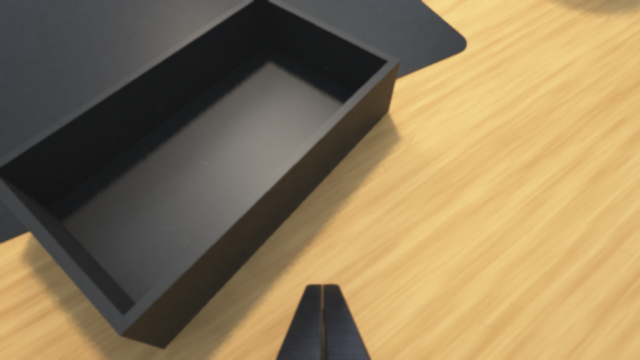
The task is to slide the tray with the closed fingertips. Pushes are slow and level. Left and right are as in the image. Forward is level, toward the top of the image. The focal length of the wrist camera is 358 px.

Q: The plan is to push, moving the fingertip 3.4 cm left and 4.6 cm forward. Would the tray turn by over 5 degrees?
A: No.

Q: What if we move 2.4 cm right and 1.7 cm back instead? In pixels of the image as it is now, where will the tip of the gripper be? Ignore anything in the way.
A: (389, 334)
